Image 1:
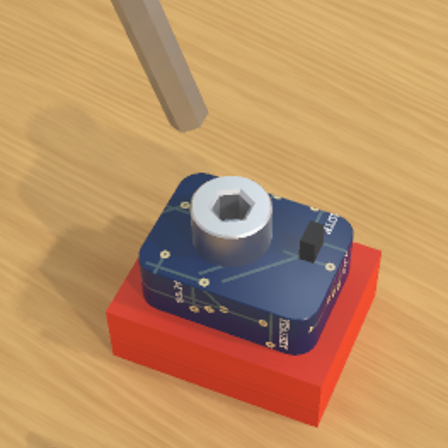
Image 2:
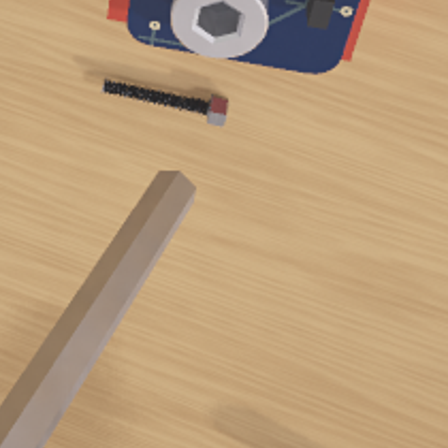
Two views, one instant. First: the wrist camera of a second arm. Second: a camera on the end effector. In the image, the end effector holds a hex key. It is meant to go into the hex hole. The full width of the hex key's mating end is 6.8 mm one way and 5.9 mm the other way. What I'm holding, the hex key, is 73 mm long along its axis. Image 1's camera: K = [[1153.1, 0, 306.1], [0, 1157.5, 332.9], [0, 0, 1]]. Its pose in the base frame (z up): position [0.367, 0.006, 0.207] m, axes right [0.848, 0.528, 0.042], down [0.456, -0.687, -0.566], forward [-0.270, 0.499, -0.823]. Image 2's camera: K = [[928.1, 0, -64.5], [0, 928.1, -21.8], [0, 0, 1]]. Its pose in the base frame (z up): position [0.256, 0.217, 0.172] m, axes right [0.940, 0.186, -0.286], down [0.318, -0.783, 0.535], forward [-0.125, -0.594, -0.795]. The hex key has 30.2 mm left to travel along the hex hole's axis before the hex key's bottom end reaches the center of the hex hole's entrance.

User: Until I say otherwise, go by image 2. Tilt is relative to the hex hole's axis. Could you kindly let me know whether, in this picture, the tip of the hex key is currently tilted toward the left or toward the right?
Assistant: The tip is tilted toward the right.
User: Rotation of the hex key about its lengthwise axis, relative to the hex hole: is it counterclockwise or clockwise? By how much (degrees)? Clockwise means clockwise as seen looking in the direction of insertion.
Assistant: 0.0°
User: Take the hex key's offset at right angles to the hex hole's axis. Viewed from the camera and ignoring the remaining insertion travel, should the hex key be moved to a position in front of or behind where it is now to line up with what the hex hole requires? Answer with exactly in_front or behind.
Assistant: in_front
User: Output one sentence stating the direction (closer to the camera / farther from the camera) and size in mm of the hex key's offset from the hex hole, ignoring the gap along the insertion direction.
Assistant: The hex key is 9 mm farther from the camera.
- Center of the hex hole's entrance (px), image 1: [231, 205]
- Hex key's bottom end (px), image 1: [190, 120]
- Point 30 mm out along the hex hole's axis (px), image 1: [229, 89]
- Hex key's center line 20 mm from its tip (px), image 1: [145, 23]
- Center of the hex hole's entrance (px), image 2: [218, 22]
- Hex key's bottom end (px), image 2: [177, 184]
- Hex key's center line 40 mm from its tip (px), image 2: [43, 392]
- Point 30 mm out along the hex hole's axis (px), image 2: [208, 142]
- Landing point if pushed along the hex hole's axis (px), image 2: [191, 62]
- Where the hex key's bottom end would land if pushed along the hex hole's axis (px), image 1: [196, 235]
